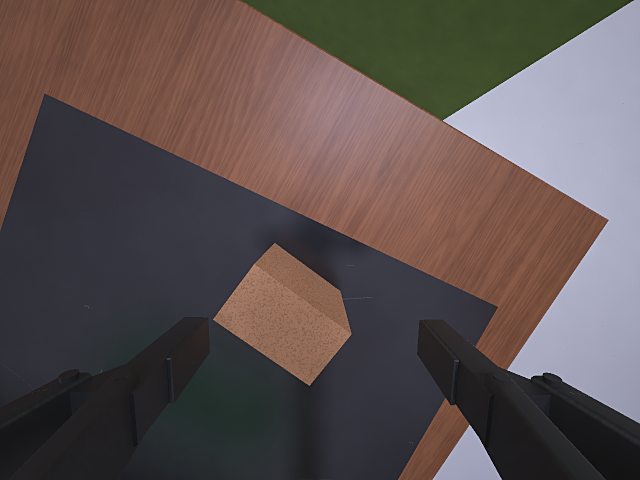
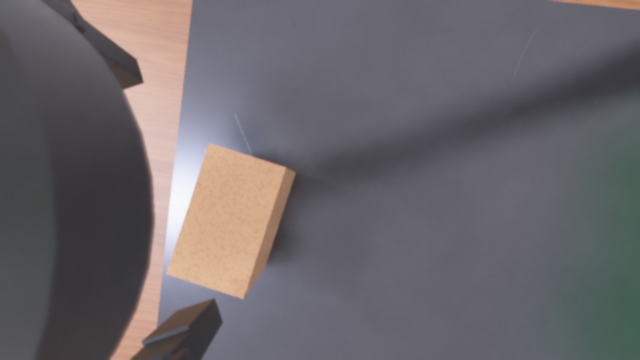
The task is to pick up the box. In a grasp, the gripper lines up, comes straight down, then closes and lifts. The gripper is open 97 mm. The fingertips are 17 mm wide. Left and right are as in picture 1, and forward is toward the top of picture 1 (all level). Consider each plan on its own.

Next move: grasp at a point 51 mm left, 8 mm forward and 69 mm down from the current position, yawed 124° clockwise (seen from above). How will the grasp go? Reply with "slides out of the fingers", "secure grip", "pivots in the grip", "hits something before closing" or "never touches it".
secure grip

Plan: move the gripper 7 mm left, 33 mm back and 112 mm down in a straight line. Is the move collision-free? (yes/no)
no

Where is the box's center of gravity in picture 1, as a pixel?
[289, 302]

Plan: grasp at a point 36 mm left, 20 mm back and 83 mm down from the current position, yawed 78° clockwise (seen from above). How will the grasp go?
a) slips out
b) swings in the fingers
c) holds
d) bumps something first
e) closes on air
a

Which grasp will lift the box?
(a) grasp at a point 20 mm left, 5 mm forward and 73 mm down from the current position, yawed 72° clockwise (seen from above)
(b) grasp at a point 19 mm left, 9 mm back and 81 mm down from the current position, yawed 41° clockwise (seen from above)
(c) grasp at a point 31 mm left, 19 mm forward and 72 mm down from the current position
(b)

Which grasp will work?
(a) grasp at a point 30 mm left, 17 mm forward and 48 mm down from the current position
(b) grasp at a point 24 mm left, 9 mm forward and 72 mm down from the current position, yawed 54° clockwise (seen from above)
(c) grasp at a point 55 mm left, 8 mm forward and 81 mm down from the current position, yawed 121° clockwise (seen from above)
(c)

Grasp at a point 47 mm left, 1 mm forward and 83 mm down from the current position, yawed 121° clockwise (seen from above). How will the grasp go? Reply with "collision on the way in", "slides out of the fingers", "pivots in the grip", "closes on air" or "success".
success

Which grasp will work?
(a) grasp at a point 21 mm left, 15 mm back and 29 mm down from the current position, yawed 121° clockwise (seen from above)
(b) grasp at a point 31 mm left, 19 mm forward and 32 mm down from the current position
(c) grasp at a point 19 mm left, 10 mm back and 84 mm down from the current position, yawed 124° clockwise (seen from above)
(c)

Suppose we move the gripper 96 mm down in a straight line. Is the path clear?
No

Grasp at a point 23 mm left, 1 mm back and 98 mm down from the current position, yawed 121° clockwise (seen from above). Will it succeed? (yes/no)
yes
